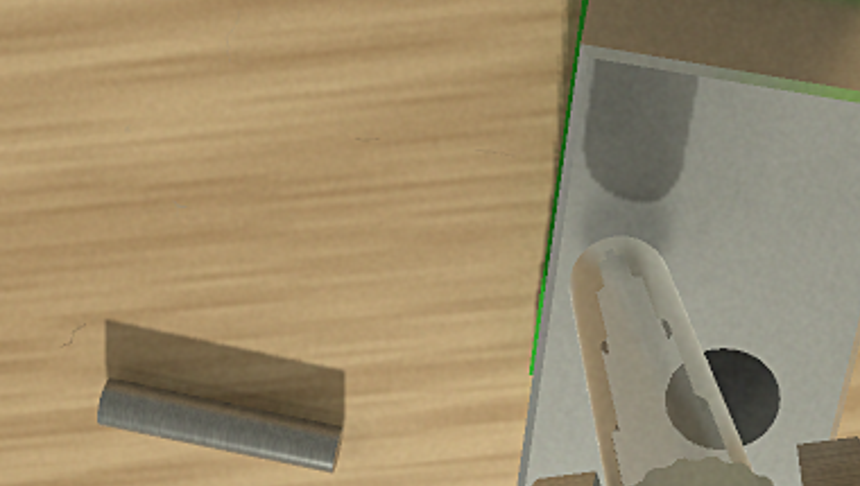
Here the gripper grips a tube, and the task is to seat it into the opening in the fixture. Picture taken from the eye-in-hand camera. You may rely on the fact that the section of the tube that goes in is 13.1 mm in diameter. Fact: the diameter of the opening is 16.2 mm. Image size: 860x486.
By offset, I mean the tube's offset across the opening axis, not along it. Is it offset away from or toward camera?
Toward
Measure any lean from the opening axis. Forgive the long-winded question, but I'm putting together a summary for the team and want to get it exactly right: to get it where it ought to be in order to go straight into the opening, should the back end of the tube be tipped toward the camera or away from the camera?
Away
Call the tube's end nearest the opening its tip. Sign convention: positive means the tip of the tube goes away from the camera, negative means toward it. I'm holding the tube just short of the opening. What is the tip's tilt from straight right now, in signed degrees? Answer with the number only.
9
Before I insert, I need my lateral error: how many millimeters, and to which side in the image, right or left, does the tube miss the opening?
14.0 mm, left
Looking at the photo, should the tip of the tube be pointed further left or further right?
It should be pointed further right.
